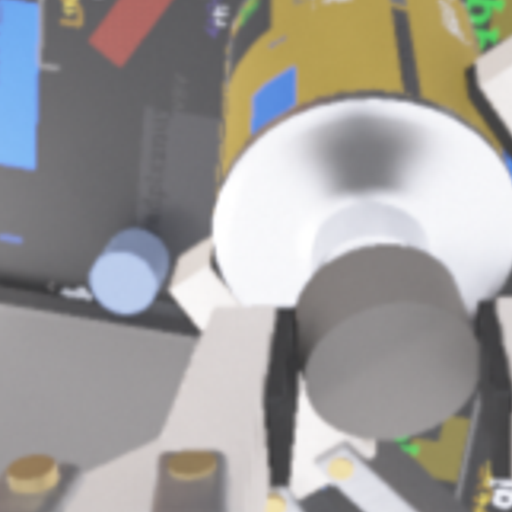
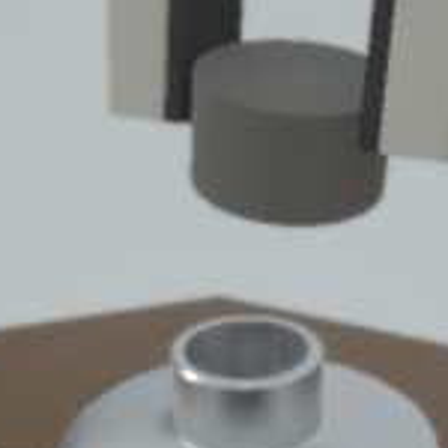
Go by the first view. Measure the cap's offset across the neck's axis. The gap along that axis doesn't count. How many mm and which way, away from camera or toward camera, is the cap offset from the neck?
9.2 mm toward the camera.
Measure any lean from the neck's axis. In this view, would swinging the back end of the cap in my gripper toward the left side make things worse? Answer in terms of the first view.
No
